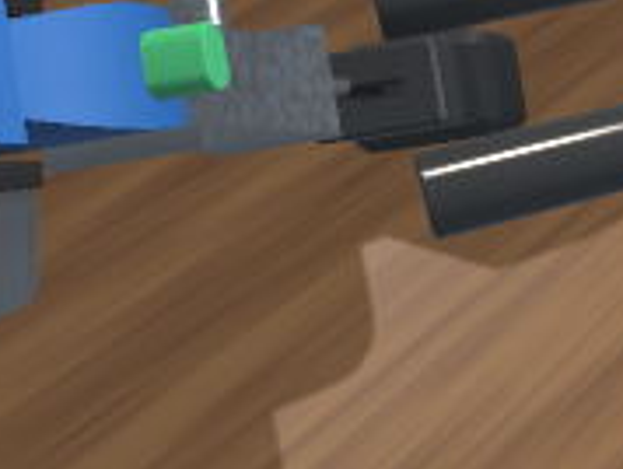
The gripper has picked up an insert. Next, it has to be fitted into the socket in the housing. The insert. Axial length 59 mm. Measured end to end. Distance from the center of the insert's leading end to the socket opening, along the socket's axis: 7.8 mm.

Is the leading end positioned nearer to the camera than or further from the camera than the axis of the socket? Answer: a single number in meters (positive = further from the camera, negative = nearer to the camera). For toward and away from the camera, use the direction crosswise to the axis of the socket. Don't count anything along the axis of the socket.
+0.0011

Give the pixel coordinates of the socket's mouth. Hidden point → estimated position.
x=373, y=90

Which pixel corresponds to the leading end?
x=325, y=89

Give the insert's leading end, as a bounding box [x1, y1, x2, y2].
[300, 80, 349, 98]

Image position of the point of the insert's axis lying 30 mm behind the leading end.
x=119, y=89

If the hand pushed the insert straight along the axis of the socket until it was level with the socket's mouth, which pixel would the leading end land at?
x=361, y=89
